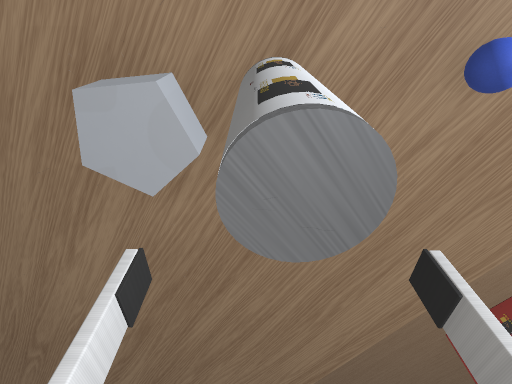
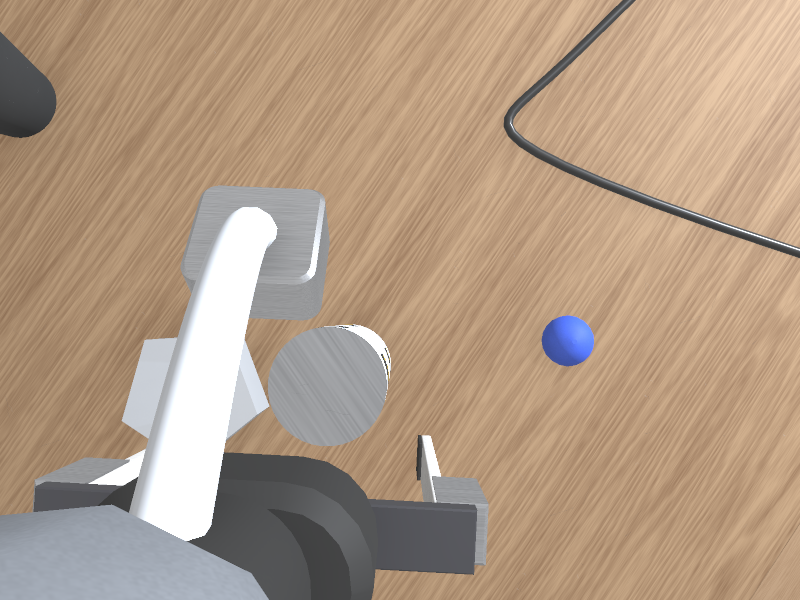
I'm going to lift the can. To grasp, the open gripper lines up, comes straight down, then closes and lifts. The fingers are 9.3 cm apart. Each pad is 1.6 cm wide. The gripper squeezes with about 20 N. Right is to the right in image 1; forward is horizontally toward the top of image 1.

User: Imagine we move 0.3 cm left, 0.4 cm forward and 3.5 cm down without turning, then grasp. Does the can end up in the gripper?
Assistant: No

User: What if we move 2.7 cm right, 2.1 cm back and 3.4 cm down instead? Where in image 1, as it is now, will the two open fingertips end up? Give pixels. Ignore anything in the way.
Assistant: [235, 242] and [422, 243]

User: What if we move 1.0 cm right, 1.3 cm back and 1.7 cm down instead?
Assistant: [192, 254] and [408, 255]

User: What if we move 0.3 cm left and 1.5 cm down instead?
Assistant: [153, 235] and [388, 236]

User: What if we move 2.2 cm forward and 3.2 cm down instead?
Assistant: [163, 165] and [391, 166]

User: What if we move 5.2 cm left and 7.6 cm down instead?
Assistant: [105, 166] and [262, 167]

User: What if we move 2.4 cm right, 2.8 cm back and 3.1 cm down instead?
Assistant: [229, 256] and [413, 257]

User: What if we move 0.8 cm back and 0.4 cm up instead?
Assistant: [149, 288] and [413, 289]
